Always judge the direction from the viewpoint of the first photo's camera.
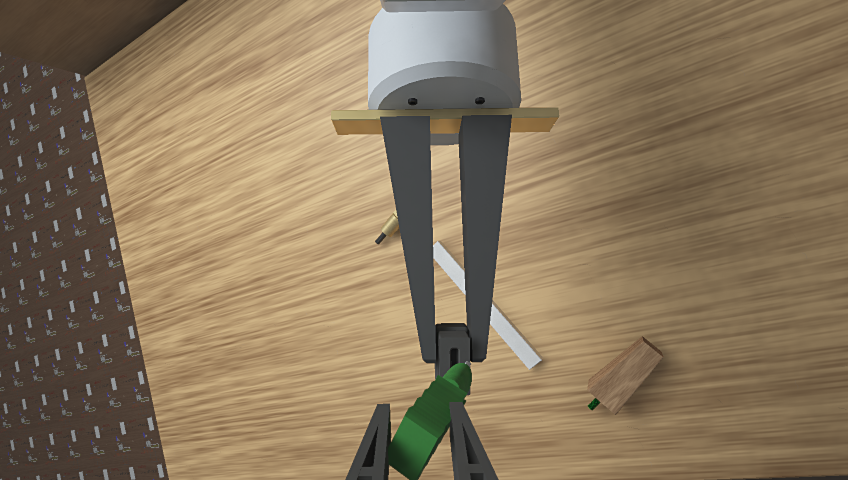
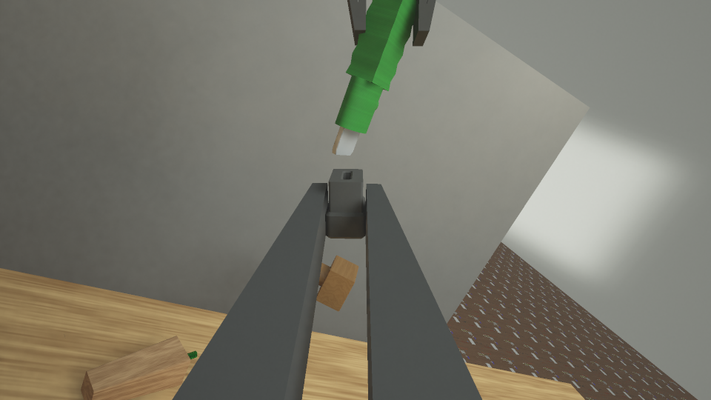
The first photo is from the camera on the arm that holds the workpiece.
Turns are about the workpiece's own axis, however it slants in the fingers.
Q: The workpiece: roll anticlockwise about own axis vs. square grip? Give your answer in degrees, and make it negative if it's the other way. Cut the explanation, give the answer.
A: -28
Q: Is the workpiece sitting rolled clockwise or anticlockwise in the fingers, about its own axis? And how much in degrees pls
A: 28 degrees clockwise
